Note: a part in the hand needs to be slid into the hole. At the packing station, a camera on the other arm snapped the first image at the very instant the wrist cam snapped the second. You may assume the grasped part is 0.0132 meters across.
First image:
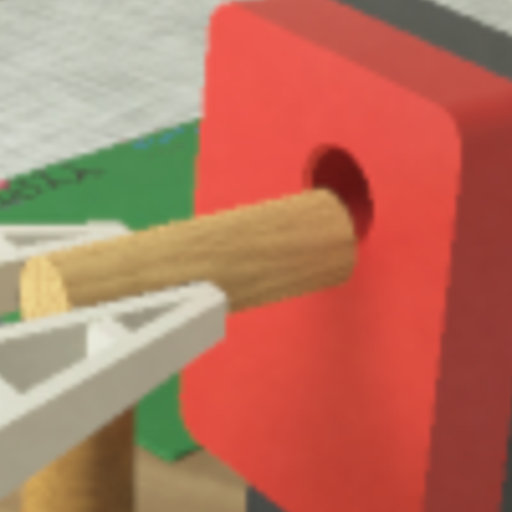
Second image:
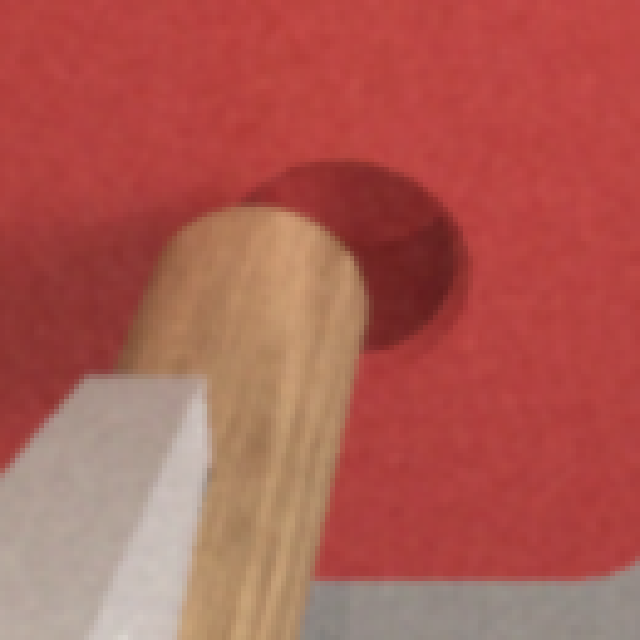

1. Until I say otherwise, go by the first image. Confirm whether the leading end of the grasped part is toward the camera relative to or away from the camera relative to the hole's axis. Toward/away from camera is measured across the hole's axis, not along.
Away
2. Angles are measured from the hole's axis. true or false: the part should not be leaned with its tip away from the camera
false
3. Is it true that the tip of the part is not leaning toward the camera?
No
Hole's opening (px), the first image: (336, 198)
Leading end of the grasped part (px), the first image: (327, 237)
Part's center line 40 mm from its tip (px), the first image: (68, 302)
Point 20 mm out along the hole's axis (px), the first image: (218, 227)
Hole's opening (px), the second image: (343, 270)
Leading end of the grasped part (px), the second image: (257, 304)
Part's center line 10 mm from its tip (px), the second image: (226, 409)
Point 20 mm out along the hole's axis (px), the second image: (301, 506)
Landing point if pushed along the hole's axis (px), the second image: (261, 285)
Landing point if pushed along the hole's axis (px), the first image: (337, 235)
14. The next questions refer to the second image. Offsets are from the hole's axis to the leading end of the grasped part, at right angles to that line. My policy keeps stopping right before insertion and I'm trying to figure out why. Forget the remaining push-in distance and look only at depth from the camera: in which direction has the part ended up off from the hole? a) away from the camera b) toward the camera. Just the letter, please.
a
